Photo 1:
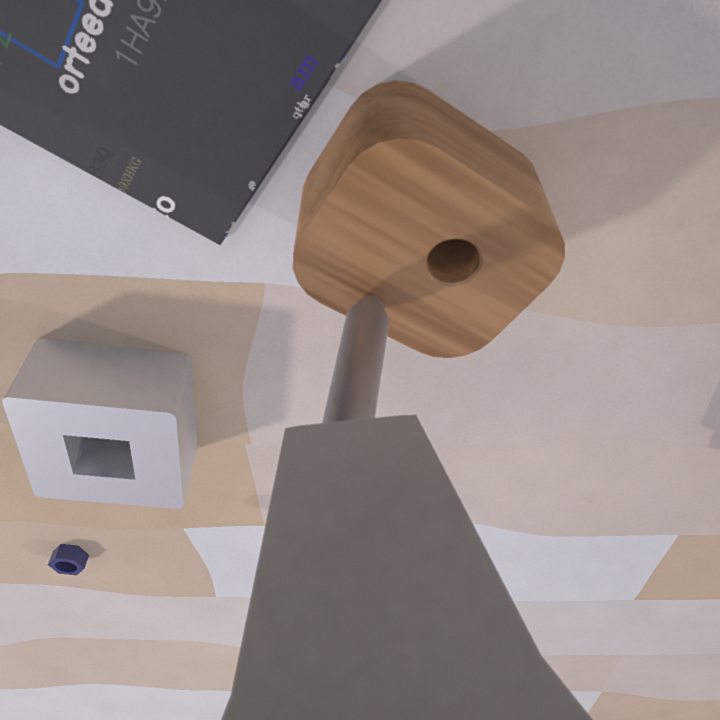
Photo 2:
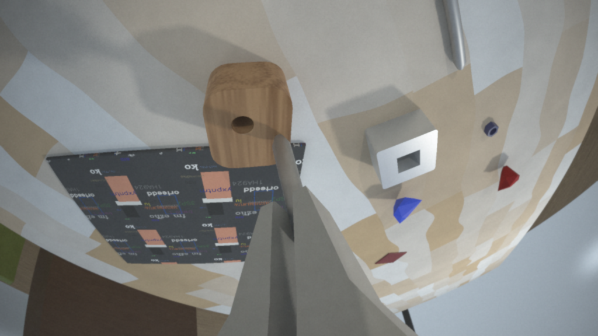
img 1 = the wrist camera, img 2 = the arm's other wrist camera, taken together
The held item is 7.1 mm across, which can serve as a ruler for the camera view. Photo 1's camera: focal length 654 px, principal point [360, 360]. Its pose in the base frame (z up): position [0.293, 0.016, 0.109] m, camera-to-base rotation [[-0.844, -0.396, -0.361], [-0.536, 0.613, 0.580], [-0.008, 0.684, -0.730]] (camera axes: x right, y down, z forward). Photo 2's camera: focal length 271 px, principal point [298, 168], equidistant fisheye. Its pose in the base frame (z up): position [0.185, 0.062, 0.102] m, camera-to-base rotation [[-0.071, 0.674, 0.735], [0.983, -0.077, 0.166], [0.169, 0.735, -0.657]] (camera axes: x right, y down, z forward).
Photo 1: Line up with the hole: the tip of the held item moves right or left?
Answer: Right

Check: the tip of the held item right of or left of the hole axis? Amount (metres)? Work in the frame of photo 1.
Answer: Left, 0.0140 m

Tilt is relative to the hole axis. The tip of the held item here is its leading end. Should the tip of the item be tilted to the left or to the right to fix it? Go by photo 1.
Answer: The tip should be tilted to the left.

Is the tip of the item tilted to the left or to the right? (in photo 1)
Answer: The tip is tilted to the right.

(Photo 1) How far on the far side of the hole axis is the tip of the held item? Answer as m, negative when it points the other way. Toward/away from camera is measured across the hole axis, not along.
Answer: 0.0065

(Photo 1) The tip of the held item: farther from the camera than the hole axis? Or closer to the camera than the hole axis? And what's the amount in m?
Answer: Farther, 0.0065 m
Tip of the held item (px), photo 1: [370, 304]
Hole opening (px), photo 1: [453, 262]
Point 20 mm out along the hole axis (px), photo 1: [467, 346]
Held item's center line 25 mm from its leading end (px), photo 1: [349, 415]
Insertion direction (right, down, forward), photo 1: [0.01, -0.68, 0.73]
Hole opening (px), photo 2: [242, 125]
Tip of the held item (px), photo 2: [279, 137]
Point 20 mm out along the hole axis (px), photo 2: [243, 164]
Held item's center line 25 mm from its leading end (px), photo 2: [293, 190]
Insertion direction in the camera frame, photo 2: [-0.17, -0.73, 0.66]
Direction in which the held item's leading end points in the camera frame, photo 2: [-0.23, -0.79, 0.57]
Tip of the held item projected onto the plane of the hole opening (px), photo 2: [279, 136]
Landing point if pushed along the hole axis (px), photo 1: [370, 302]
